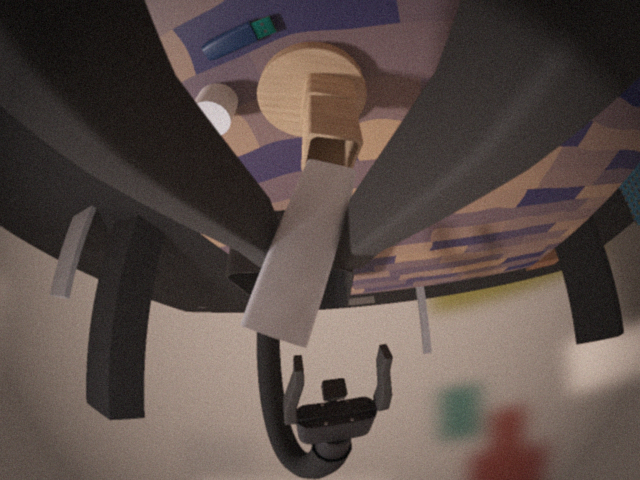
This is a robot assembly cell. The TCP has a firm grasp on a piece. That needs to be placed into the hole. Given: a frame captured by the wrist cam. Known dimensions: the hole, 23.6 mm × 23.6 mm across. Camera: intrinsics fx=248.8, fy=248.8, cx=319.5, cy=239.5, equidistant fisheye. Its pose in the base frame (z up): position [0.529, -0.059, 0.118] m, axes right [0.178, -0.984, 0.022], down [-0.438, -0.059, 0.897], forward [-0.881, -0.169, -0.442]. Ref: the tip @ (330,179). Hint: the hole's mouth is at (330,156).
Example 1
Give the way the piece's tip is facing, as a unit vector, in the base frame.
[0.06, -0.30, -0.95]

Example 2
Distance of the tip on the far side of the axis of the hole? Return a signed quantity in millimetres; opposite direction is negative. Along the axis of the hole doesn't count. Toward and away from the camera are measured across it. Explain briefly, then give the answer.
Tip at (330,179), hole at (330,156)
Gap along the axis ≈ 15.7 mm
Pushed straight in, it lands at (328,156)
Its miss has a component of 0.3 px closer to the camera
Scale that way ≈ 1.4 px/mm
Offset = 0.3 / 1.4 = 0.2 mm
=> -0.2

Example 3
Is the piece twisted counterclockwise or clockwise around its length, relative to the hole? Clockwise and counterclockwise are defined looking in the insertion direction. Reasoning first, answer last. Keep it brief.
Across its tip, its midline runs from (307,174) to (353,185)
Matched to the hole, that would run from (307,172) to (353,188)
So it's rolled about 10° counterclockwise
=> Counterclockwise

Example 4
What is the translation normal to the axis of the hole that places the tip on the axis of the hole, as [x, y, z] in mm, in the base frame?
[0.1, -1.0, 0.0]

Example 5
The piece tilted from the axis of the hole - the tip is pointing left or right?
Right

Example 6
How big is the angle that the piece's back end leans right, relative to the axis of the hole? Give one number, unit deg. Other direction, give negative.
-18

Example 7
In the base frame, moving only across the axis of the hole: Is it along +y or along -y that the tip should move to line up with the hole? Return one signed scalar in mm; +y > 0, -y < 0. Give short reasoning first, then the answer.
Move right ≈ 1.0 mm, along [0.25, -0.97, 0.00]
Move farther from the camera ≈ 0.2 mm, along [-0.97, -0.25, 0.00]
y: 1.0 × -0.97 + 0.2 × -0.25 = -1.0 mm
=> -1.0

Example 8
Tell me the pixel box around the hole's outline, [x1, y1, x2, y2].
[304, 135, 360, 174]

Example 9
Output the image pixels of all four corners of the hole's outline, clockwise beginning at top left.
(311,135), (360,142), (347,174), (304,169)

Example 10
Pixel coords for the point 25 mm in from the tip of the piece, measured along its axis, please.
(314,225)

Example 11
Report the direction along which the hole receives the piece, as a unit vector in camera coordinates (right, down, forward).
[-0.02, -0.90, 0.44]

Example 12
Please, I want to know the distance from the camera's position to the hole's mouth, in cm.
12.7 cm

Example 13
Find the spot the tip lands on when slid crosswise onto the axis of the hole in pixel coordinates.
(332,179)
